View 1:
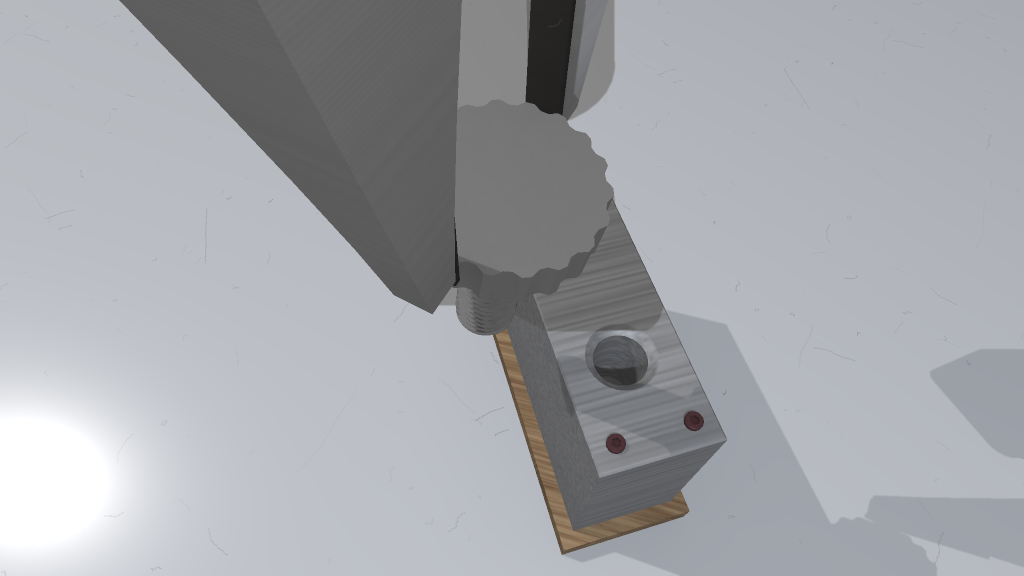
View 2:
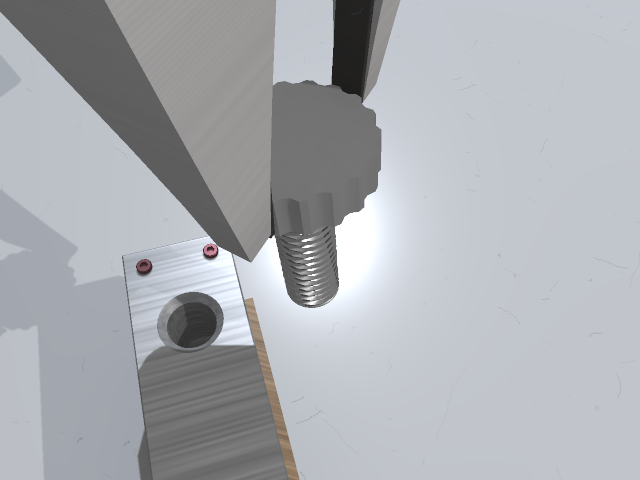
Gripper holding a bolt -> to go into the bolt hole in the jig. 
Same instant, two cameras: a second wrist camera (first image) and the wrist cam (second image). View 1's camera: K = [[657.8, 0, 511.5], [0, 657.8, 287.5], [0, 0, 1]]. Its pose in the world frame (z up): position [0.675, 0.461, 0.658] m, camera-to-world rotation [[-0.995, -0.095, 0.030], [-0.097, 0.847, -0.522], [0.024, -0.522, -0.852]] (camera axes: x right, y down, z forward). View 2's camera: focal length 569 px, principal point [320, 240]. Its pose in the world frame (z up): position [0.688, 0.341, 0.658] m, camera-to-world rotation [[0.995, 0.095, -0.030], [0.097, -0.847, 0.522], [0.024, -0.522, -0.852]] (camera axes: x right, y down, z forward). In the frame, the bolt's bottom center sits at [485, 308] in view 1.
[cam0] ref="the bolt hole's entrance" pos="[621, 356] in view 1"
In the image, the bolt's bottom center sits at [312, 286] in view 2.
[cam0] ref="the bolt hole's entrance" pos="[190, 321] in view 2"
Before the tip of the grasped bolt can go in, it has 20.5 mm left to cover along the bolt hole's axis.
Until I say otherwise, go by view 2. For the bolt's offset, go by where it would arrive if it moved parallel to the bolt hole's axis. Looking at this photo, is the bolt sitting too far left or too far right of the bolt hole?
It's sitting too far right.

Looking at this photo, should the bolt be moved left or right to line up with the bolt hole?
It should be moved left.

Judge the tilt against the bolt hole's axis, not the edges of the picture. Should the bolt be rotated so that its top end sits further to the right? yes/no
yes

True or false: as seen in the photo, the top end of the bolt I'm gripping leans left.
True

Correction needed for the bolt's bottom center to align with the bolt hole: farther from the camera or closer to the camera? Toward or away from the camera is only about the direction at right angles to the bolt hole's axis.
Farther

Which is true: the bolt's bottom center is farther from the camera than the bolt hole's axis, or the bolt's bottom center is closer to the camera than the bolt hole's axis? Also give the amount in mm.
Closer, 7.4 mm

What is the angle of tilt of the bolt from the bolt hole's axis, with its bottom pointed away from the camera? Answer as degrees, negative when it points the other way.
-7.6
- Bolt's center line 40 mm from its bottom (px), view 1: [507, 198]
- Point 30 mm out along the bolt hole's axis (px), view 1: [648, 285]
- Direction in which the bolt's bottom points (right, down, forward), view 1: [-0.12, 0.42, 0.90]
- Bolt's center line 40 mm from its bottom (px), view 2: [293, 153]
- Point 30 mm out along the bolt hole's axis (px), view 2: [165, 263]
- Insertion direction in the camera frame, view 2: [-0.02, 0.52, 0.85]
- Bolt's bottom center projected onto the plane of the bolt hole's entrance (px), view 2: [311, 323]
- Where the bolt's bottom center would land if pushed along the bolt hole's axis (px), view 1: [486, 354]
